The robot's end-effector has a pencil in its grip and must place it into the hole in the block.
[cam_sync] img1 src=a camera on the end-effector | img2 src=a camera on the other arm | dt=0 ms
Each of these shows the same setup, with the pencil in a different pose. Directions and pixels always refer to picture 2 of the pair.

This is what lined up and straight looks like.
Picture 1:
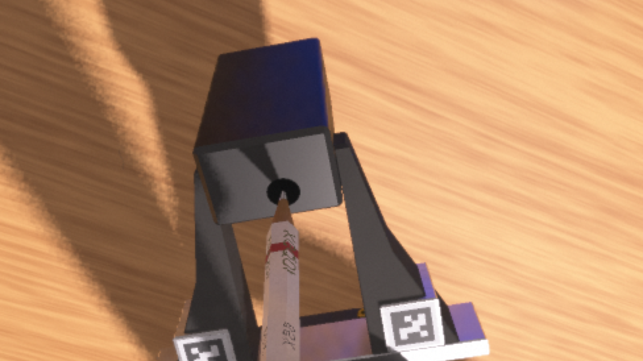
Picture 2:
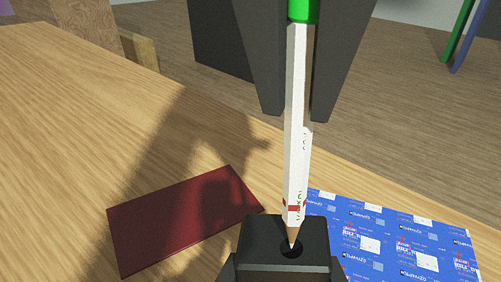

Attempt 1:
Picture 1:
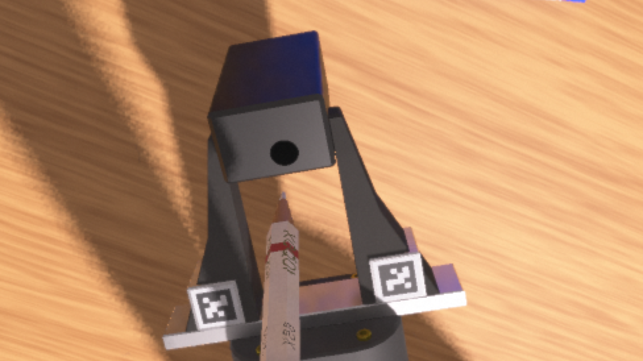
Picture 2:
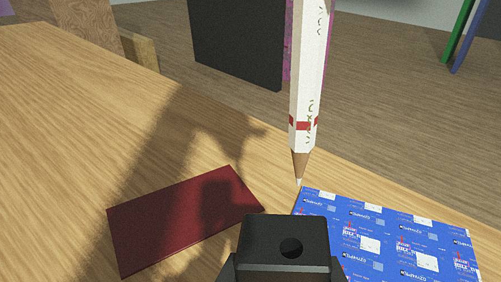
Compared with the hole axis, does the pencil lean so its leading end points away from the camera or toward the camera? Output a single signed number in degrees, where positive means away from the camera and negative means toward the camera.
3

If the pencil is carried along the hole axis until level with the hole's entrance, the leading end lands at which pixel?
(294, 239)

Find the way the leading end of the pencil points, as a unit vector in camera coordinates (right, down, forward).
[-0.03, 0.78, 0.63]

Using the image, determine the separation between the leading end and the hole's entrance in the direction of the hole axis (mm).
29
